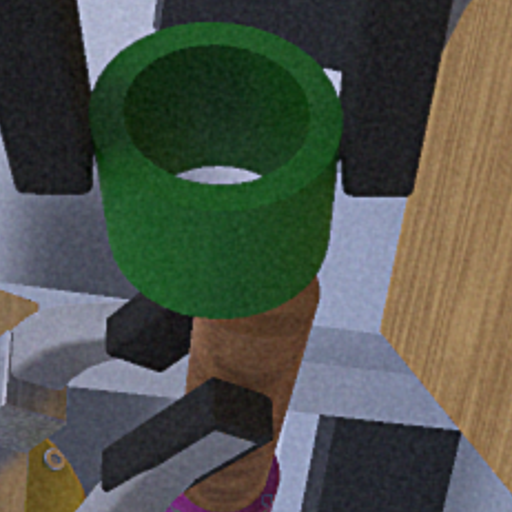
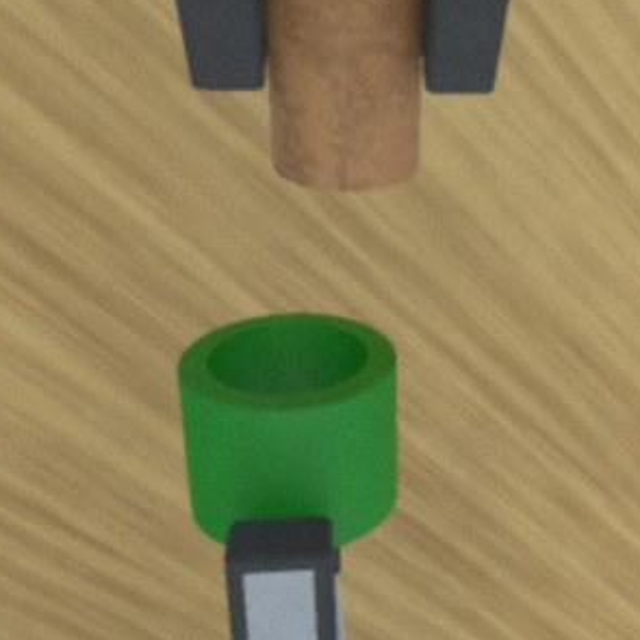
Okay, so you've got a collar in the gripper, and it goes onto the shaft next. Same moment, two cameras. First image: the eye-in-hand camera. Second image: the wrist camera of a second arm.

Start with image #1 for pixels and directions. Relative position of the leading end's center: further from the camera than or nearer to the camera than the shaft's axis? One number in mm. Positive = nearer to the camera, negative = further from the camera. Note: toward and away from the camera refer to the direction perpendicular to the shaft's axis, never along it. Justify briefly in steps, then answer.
Image #1: leading end at (220, 229), shaft at (259, 286)
Image #2: leading end at (288, 356), shaft at (346, 162)
Let g be the gap along the axis, d the offset away from image #1's camera, and s the offset to the right in image #1
s ≈ -6.3 mm
In image #1 it looks 5.7 mm out along the axis: 0.57 g + 0.82 d + 0.03 s = 5.7
In image #2 it looks 23.8 mm out along the axis: 0.92 g - 0.06 d - 0.37 s = 23.8
Solving: g = 22.8 mm, d = -8.6 mm
Answer: 8.6
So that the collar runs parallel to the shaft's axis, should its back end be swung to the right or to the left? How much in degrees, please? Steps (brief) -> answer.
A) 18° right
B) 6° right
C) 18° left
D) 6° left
Leading end at (220, 229)
20 mm back along its center line: (217, 111)
If it were straight, that would be at (236, 115)
The difference has a component of 19.1 px to the left
At about 9.61 px/mm, that's 19.1 / 9.61 = 2.0 mm
Its back end leans asin(2.0 / 20) = 6° that way, so its leading end points to the right
Answer: B
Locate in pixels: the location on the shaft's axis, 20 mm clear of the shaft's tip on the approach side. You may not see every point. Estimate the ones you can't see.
(277, 198)
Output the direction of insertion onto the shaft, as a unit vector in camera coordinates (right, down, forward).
[-0.22, 0.46, 0.86]
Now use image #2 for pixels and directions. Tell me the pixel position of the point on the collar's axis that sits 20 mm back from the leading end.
(296, 493)
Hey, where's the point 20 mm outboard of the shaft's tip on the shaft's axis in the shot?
(347, 306)
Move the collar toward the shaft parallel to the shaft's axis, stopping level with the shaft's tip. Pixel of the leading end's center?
(281, 187)
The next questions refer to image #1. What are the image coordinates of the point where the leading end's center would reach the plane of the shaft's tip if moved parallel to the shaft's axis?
(206, 327)
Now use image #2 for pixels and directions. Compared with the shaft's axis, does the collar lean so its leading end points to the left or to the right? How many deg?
left, 1°
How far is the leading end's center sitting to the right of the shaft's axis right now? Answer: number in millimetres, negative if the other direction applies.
-7.5
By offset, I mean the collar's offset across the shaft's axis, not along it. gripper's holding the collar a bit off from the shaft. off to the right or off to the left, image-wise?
to the left
